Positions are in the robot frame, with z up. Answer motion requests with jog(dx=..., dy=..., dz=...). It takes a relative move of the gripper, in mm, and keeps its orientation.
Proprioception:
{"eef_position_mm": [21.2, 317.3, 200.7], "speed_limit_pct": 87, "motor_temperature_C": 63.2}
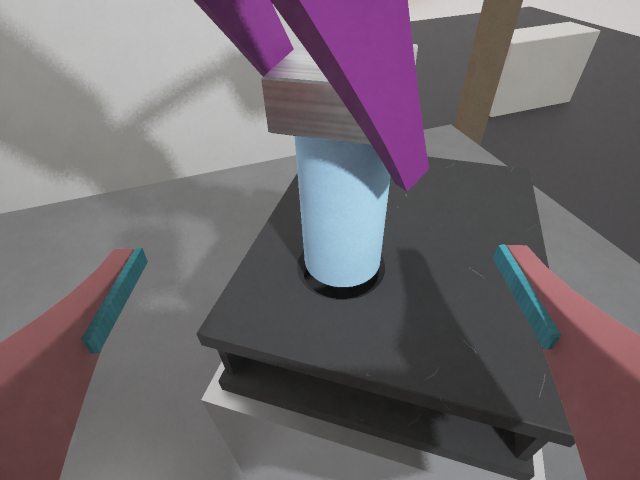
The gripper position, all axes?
[21.2, 317.3, 200.7]

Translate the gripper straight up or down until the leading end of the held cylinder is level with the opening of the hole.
jog(dx=0.0, dy=0.0, dz=-3.8)
